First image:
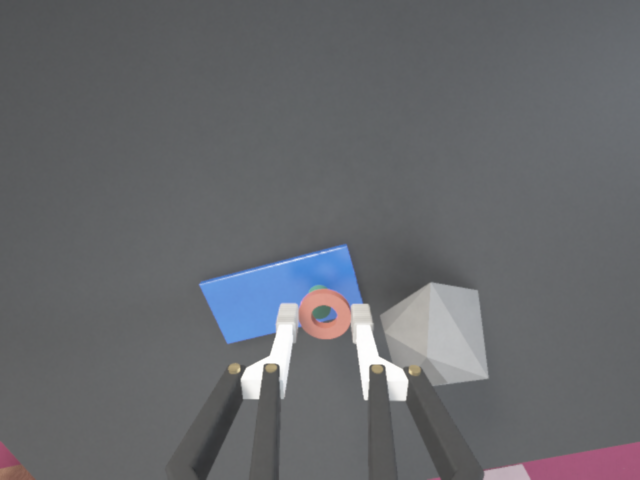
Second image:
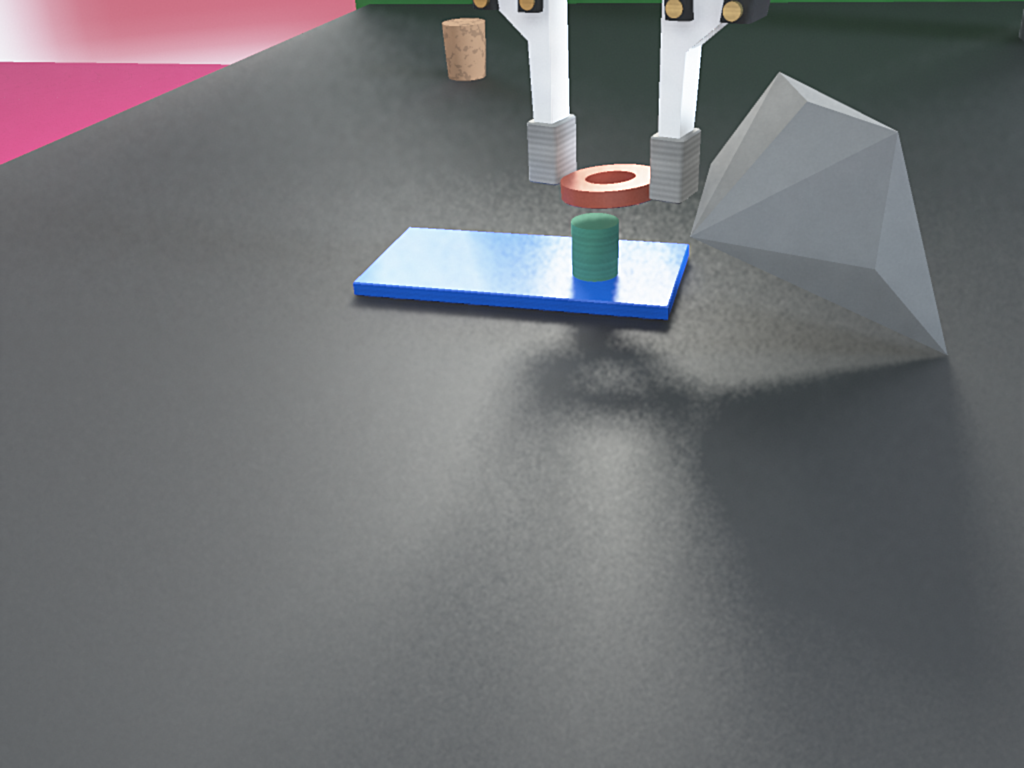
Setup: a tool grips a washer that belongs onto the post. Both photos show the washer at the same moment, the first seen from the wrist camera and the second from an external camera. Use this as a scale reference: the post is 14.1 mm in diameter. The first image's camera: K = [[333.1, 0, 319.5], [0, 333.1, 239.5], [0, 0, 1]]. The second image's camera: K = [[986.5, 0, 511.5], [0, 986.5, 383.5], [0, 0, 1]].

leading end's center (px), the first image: (325, 311)
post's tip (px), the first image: (318, 309)
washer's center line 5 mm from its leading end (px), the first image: (324, 316)
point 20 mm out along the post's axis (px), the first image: (318, 330)
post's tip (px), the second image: (594, 221)
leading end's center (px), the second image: (611, 194)
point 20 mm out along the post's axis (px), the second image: (594, 154)
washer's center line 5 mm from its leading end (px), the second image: (610, 177)
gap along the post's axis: 8 mm
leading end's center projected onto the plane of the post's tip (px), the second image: (611, 219)
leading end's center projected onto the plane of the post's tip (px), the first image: (325, 304)
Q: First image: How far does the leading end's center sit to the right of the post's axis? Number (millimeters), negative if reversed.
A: 4
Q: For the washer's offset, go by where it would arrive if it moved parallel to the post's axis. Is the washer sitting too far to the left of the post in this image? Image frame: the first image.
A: No
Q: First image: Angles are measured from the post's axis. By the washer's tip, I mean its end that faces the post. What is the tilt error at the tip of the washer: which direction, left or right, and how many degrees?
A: Right, 5°
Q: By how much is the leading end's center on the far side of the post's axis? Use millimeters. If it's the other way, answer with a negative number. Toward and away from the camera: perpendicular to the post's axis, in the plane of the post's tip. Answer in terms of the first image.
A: -3
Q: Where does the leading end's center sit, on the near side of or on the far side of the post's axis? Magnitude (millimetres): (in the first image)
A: 3 mm to the near side
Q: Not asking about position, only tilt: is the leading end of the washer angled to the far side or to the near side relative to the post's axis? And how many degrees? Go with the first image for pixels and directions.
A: 1° to the far side
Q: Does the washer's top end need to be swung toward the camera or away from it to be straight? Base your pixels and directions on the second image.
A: The top end needs to be swung toward the camera.
